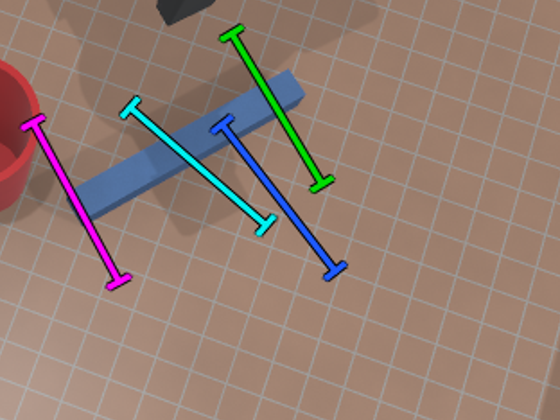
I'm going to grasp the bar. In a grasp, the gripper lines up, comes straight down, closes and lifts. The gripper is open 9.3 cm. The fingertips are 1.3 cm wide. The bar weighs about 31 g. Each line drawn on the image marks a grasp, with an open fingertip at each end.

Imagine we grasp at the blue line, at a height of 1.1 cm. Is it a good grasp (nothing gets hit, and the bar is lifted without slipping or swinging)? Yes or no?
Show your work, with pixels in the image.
Open fingertips: (221, 124) and (335, 271)
Way in: a finger hits the bar at (213, 126).
Answer: No
